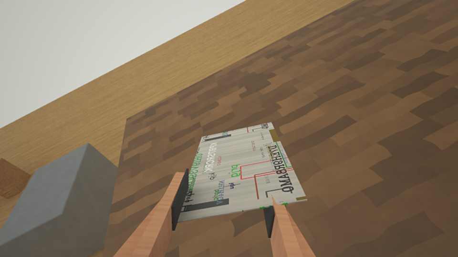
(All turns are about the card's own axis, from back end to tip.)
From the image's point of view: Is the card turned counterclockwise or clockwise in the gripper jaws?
Counterclockwise
